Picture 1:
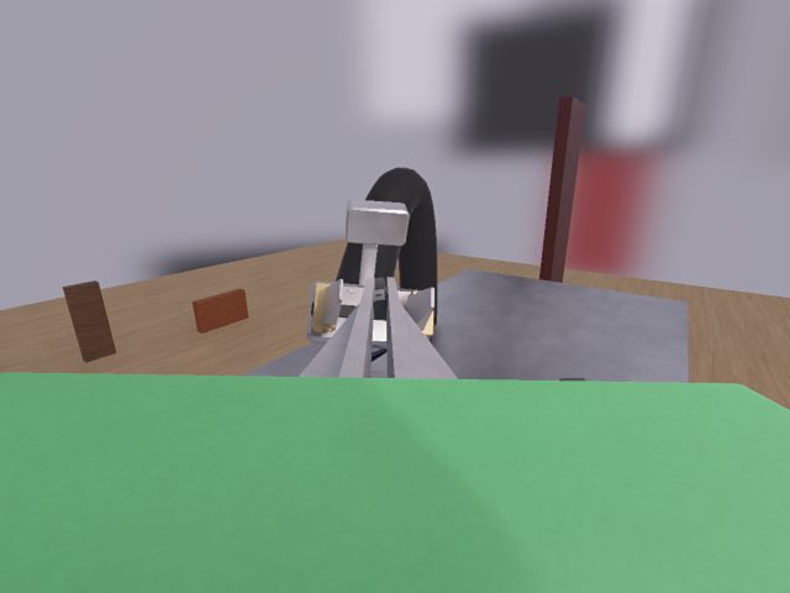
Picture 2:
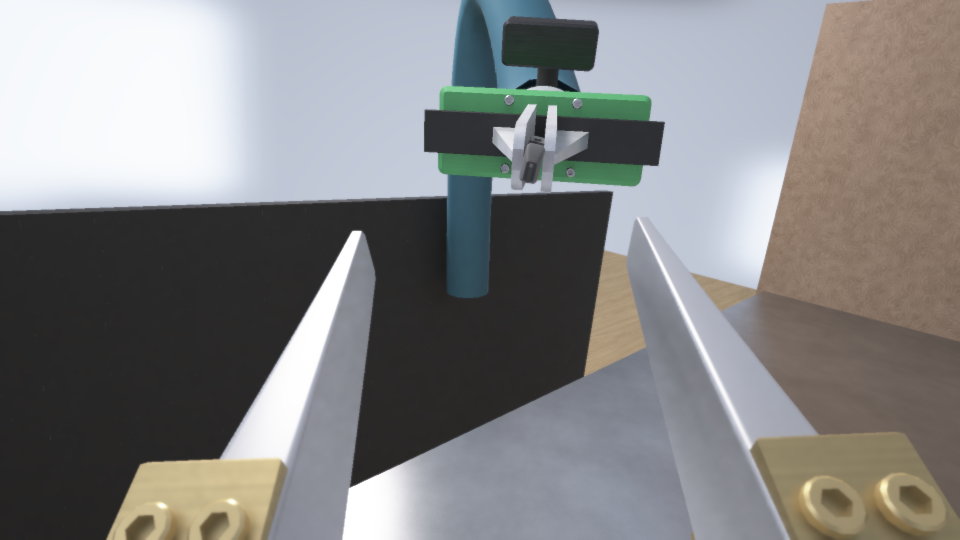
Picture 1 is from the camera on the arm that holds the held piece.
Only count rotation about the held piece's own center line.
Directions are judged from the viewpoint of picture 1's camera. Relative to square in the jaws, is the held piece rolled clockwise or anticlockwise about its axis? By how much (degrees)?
10° anticlockwise
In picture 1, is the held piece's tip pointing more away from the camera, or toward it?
Away
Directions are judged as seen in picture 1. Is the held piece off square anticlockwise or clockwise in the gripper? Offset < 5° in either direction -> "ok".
Anticlockwise
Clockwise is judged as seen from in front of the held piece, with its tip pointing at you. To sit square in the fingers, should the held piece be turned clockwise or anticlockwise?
Anticlockwise
